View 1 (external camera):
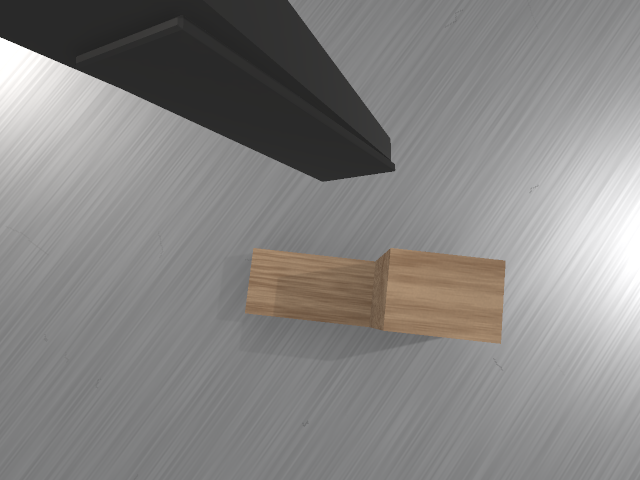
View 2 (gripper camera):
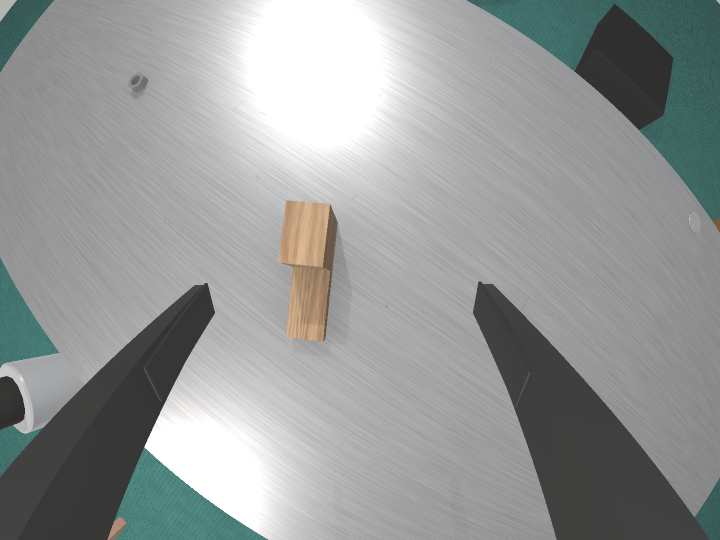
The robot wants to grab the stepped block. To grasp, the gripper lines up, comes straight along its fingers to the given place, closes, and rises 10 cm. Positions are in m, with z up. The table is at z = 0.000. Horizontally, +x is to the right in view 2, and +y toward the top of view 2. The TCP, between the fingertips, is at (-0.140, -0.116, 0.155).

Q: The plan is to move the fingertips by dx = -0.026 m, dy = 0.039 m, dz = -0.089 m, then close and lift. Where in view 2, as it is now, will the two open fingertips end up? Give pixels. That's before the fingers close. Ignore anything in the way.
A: (239, 227) and (379, 224)

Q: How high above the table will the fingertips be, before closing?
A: 0.066 m

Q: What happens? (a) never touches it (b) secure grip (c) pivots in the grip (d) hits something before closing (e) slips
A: a

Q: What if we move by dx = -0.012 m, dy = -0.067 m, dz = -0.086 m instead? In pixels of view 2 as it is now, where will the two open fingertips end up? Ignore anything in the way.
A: (261, 406) and (403, 409)

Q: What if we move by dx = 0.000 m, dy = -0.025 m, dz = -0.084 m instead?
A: (277, 338) and (426, 338)

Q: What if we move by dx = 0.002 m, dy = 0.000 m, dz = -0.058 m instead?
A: (268, 295) and (441, 294)

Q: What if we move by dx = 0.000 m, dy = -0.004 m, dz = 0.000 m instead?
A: (211, 310) and (475, 310)

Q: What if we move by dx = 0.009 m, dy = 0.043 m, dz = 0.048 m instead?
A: (170, 93) and (569, 92)

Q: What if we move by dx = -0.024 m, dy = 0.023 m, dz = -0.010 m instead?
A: (169, 235) and (396, 229)

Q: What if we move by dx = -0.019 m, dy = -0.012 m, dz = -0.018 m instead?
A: (189, 327) and (407, 331)

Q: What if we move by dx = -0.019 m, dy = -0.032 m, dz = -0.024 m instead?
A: (197, 373) and (404, 380)
